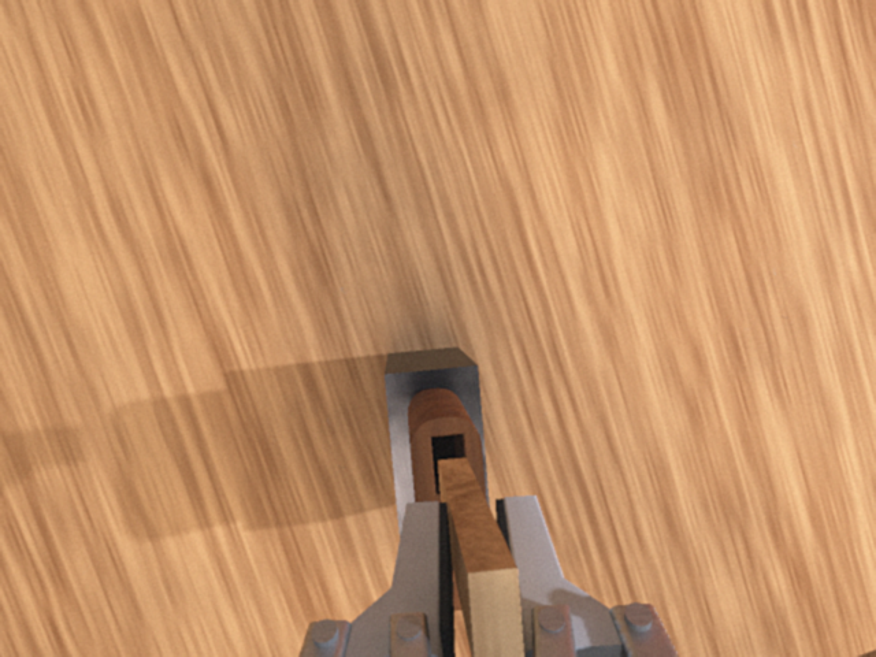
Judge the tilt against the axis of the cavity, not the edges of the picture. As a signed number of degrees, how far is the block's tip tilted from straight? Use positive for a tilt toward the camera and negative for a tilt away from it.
-2°
